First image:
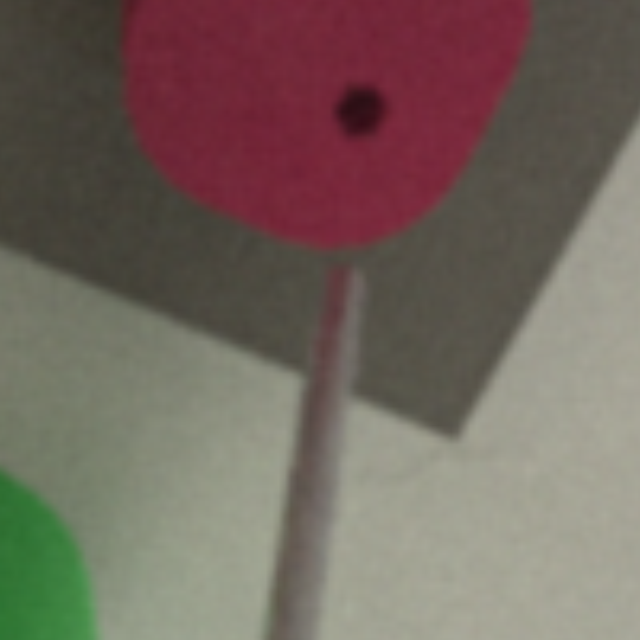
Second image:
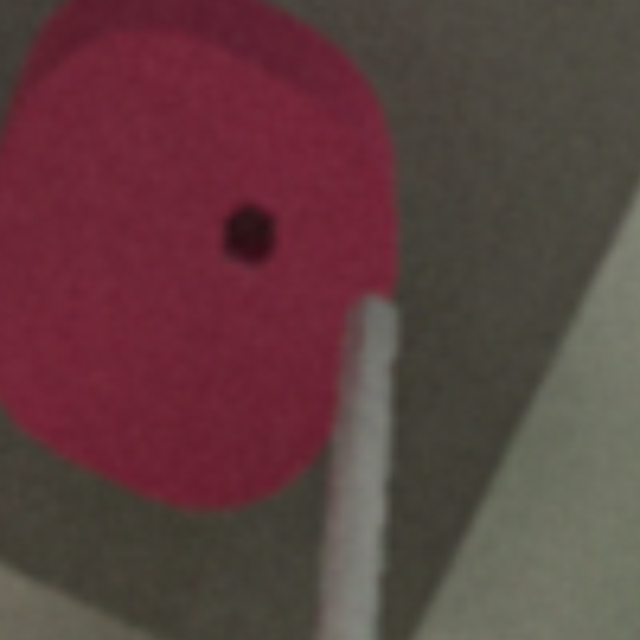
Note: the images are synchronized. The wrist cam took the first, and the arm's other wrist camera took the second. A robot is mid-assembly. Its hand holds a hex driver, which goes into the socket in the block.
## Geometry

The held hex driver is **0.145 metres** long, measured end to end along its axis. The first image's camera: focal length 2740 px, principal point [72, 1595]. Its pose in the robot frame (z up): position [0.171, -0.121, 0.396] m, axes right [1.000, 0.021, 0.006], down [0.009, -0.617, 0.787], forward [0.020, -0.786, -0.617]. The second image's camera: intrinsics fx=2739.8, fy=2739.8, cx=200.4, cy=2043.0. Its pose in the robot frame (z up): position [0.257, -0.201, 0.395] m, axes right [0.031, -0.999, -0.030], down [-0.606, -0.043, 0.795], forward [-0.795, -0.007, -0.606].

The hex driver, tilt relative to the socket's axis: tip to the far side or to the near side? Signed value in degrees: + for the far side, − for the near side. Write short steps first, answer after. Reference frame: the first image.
If it were straight, the hex driver would be seen about 27° from end-on
It's seen about 24° from end-on
Its tail end leans 27 - 24 = 3° to the near side, so its tip points to the far side
Final answer: +3
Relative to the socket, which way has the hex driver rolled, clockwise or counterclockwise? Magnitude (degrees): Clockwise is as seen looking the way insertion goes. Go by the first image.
Can't tell exactly from this view: somewhere between 7° clockwise and 22° counterclockwise. I'd look again from closer, or from another side.
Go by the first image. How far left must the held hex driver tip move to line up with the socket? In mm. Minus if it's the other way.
-2.8
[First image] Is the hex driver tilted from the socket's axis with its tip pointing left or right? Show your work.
Tip at [342, 283]
30 mm back along its center line: [308, 513]
If it were straight, that would be at [376, 536]
The difference has a component of 63.2 px left
At about 17.43 px/mm, that's 63.2 / 17.43 = 3.6 mm
Its tail end leans asin(3.6 / 30) = 7° that way, so its tip points right
Final answer: right
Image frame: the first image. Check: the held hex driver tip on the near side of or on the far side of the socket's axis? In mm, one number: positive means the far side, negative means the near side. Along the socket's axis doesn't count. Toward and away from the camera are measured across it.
+6.7
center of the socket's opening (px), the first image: [361, 112]
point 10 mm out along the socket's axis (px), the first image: [372, 184]
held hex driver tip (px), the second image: [370, 319]
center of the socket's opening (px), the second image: [249, 237]
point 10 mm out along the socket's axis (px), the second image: [245, 306]
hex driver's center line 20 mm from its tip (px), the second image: [354, 523]
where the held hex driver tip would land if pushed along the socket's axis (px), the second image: [369, 263]
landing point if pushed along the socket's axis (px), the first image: [334, 224]
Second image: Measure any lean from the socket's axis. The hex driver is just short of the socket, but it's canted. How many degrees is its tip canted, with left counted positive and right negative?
-3°
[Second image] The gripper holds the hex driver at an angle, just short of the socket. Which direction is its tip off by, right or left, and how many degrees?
Right, 3 degrees
